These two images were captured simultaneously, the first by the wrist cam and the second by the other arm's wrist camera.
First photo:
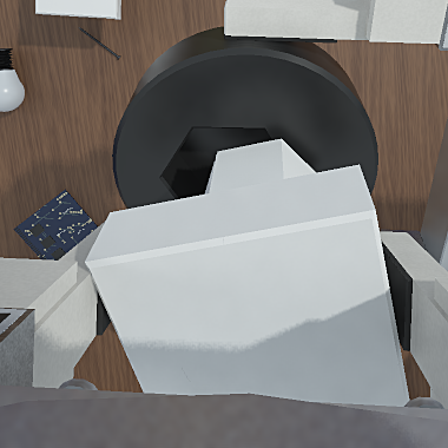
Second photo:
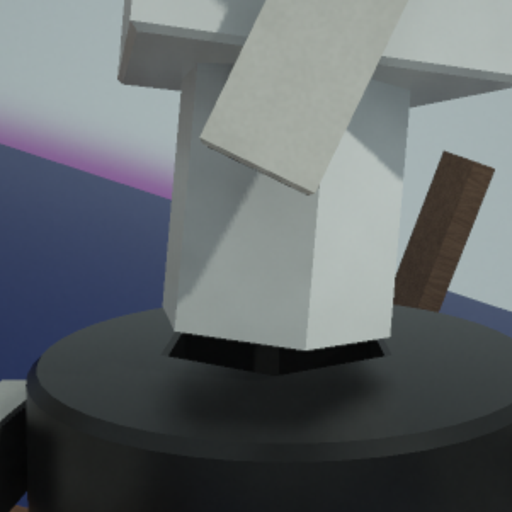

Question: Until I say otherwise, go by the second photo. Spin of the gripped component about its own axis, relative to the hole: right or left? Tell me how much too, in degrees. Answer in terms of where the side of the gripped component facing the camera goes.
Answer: right, 15 deg
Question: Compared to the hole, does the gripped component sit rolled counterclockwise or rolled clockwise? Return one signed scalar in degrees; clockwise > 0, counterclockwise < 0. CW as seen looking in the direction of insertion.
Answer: -15
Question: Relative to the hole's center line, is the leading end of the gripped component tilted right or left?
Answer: left
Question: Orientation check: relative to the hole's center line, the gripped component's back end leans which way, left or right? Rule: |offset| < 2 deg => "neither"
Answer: right
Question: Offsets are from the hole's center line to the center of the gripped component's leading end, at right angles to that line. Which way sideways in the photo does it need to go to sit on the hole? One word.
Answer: right
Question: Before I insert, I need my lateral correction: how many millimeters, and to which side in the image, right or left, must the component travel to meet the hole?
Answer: 1.0 mm, right
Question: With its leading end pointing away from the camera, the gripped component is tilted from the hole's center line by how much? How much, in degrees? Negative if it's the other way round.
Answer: -2
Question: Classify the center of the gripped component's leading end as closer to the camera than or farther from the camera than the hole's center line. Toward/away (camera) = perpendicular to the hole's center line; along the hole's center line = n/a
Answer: closer
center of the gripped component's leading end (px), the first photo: [262, 192]
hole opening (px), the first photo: [228, 179]
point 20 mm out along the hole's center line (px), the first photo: [225, 220]
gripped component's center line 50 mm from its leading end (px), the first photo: [259, 316]
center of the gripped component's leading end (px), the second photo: [271, 320]
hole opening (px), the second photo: [277, 337]
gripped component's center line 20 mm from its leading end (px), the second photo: [281, 204]
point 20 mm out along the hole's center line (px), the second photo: [277, 231]
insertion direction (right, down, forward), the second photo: [0.00, 1.00, 0.04]
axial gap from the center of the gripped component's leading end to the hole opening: 5.8 mm
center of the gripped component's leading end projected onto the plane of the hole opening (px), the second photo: [271, 354]
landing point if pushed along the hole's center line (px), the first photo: [261, 181]
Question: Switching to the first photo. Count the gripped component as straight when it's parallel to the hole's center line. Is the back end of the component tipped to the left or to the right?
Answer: left
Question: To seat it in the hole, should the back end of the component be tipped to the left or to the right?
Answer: right
